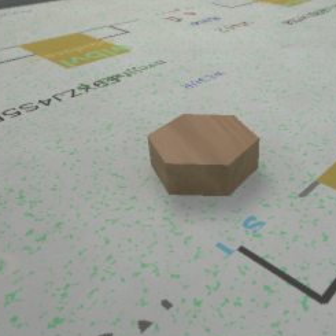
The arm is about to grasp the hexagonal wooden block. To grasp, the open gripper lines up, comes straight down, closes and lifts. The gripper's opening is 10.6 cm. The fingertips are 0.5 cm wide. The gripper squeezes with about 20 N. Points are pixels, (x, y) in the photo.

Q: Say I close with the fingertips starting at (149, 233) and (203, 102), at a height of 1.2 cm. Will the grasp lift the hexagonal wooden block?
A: Yes
